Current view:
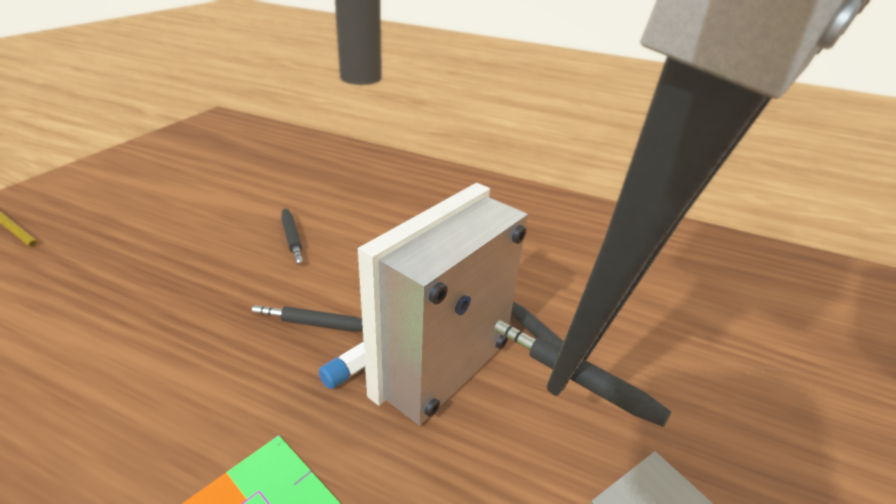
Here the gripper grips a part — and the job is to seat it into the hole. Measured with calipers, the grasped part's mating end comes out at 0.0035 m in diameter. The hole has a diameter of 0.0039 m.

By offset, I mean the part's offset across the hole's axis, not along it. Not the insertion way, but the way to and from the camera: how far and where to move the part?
3.5 mm farther from the camera
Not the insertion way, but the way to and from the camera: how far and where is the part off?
3.5 mm too close to the camera
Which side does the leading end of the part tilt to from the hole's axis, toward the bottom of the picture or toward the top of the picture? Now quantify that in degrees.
1° down
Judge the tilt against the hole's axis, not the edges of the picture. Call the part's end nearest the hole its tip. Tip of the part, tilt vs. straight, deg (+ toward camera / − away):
-5°
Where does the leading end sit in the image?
(496, 325)
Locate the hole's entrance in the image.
(464, 305)
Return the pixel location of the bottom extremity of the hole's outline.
(461, 311)
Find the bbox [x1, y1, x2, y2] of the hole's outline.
[460, 300, 467, 311]
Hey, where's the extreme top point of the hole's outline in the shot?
(467, 300)
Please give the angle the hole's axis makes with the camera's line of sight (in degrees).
65
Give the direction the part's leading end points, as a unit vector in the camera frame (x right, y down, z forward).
[-0.74, -0.36, 0.57]
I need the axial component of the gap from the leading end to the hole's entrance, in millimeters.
14.3
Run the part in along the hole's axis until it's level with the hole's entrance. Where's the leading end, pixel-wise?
(459, 303)
